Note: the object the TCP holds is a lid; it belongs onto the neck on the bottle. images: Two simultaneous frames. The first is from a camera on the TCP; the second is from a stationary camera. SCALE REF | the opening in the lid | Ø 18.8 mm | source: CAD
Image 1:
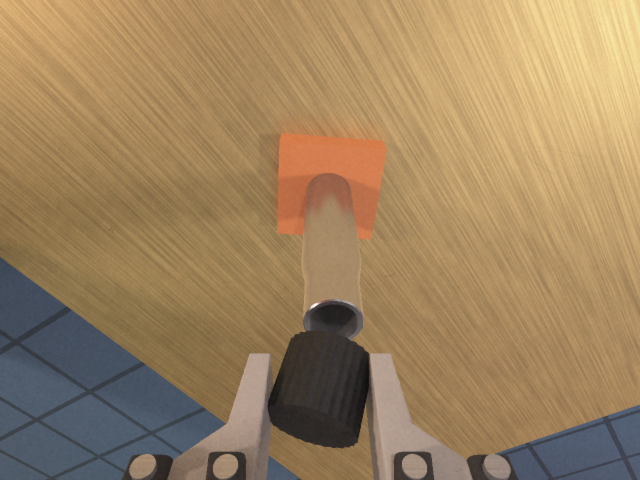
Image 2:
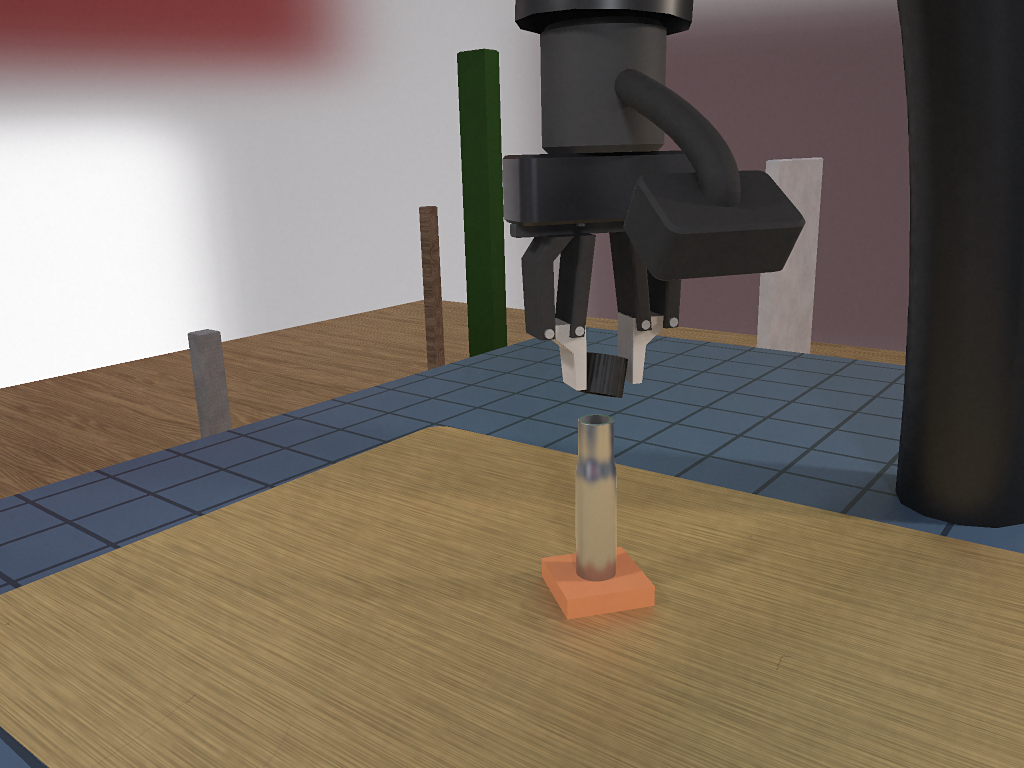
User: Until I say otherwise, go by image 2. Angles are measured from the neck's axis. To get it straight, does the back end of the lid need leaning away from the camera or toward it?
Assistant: Toward the camera

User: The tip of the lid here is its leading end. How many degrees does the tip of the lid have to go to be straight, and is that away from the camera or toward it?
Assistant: 19°, away from the camera

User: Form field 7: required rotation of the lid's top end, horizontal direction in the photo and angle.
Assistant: Left, 9°

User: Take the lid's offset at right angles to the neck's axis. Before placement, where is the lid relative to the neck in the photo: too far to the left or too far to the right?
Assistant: It's too far to the right.
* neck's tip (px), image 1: (333, 323)
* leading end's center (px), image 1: (330, 355)
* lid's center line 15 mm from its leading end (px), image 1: (315, 410)
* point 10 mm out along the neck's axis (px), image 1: (334, 349)
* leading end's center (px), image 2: (599, 394)
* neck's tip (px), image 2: (595, 419)
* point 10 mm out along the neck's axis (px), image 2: (595, 400)
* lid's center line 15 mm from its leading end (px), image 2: (603, 364)
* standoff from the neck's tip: 13.4 mm
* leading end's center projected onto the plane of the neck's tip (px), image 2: (599, 420)
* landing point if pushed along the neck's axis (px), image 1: (329, 319)

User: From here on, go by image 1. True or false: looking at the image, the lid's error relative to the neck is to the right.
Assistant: False

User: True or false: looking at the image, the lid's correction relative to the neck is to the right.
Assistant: True
